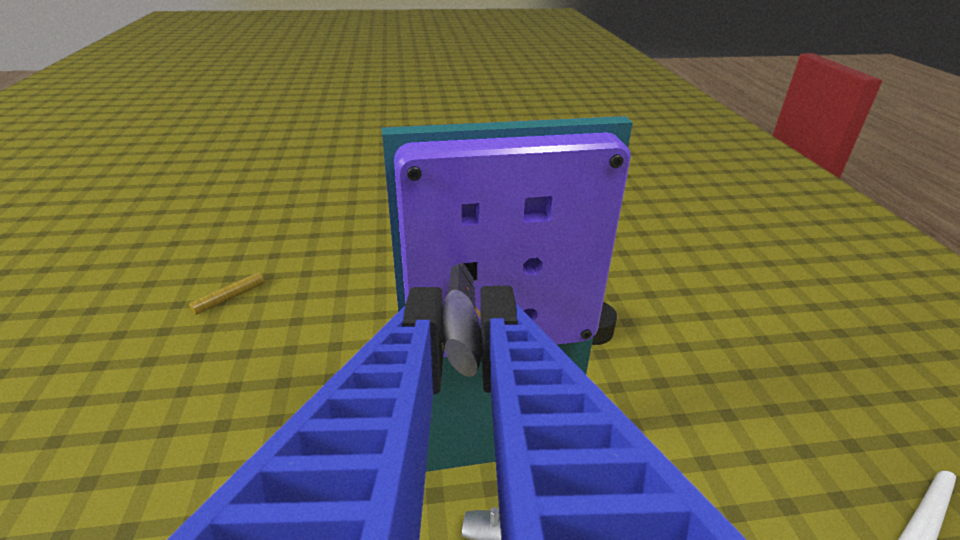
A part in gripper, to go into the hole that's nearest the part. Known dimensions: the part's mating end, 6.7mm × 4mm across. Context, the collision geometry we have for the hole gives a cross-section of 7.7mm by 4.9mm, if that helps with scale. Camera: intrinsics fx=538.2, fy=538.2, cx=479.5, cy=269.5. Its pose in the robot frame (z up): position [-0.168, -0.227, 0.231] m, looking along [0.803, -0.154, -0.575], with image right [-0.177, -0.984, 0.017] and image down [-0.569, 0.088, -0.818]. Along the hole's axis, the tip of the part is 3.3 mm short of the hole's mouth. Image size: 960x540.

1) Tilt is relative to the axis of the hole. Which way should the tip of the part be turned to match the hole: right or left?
Left
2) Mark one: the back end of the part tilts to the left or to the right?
left
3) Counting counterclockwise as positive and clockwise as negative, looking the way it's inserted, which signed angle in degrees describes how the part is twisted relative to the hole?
30°
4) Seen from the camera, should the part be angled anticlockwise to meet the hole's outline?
No
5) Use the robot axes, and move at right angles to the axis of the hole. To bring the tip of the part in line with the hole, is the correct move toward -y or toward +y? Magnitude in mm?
2.9 mm -y
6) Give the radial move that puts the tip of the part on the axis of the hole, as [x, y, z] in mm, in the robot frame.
[0.0, -2.9, -2.4]
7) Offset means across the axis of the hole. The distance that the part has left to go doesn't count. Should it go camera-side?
No.
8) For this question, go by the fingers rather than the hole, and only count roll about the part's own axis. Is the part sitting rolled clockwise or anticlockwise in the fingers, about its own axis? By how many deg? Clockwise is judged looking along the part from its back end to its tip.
30 degrees anticlockwise
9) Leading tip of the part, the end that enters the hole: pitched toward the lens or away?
Away
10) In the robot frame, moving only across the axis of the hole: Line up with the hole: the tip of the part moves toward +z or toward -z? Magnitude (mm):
2.4 mm -z
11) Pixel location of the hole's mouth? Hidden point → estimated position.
[470, 272]
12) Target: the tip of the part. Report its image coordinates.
[463, 272]
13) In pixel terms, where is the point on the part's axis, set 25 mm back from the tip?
[462, 301]
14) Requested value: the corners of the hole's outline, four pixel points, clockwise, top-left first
[462, 263], [477, 262], [476, 280], [462, 281]
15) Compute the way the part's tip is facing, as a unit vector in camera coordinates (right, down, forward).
[-0.02, -0.33, 0.94]
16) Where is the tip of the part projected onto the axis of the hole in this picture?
[471, 277]
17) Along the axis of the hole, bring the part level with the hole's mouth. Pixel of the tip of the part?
[461, 267]
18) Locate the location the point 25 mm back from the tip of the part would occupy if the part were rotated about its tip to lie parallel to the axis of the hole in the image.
[475, 320]
